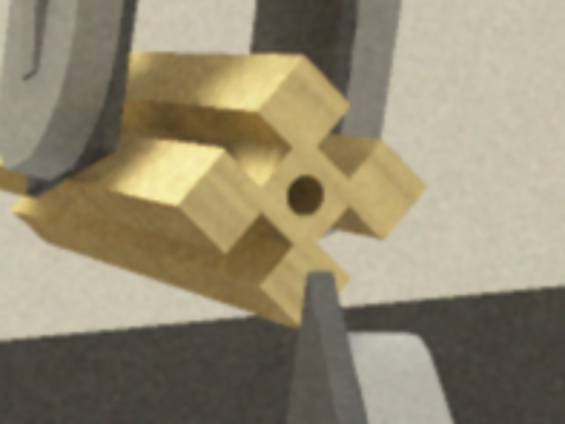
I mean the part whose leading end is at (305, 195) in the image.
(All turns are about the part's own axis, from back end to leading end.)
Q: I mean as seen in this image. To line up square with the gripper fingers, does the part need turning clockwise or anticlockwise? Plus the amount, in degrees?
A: anticlockwise, 28°
